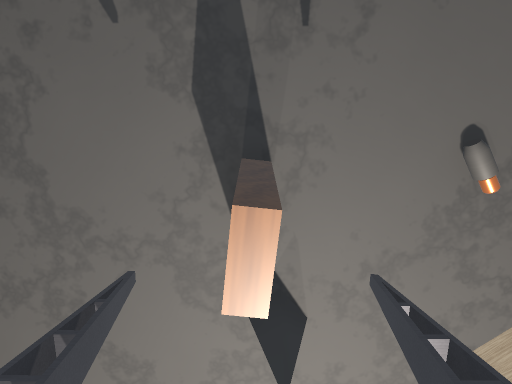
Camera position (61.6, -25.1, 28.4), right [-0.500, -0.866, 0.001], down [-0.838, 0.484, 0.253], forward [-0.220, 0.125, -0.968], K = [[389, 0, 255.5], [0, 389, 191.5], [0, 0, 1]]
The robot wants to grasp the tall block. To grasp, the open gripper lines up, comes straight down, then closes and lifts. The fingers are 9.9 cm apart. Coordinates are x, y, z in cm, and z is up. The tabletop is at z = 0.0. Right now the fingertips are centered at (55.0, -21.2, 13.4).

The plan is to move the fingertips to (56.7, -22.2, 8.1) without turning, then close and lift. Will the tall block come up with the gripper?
Yes
